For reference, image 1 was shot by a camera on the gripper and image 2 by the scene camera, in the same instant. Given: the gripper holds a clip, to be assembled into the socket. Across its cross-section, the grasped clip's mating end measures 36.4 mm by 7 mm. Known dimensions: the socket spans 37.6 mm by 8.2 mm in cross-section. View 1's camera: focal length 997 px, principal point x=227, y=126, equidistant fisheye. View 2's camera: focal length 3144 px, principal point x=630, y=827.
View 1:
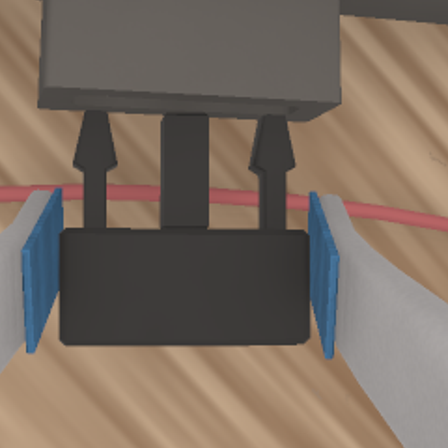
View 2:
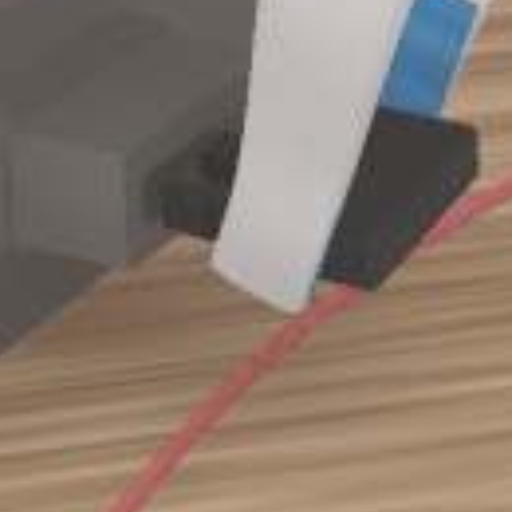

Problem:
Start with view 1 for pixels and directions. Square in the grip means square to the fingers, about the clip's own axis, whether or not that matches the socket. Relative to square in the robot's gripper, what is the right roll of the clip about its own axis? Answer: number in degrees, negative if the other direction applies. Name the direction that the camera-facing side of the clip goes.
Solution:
+8

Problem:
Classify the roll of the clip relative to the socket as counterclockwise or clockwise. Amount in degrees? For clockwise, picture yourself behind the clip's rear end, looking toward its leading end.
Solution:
Counterclockwise, 5°

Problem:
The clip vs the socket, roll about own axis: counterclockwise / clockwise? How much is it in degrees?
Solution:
Counterclockwise, 5°

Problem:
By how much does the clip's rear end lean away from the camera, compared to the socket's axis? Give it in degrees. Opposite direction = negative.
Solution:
+1

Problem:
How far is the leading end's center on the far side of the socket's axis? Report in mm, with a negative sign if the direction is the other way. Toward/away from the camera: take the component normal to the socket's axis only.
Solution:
-0.3

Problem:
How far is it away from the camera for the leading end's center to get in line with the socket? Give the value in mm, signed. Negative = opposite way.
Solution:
+0.3

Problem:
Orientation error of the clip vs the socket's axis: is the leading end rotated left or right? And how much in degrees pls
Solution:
Left, 1°
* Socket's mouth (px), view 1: x=186, y=105
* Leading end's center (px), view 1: x=184, y=116
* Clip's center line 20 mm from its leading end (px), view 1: x=184, y=237
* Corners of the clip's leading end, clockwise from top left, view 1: x=84, y=110, x=286, y=114, x=277, y=121, x=84, y=117
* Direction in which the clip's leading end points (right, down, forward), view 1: [0.00, -0.99, 0.16]
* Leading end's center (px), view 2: x=210, y=160
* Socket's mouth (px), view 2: x=202, y=158
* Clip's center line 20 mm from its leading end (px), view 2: x=326, y=185
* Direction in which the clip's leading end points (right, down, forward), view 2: [-0.93, -0.25, 0.27]
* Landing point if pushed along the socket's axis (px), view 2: x=200, y=158
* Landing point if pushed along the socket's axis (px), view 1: x=184, y=105

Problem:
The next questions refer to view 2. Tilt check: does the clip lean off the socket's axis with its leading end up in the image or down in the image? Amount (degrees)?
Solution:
0°
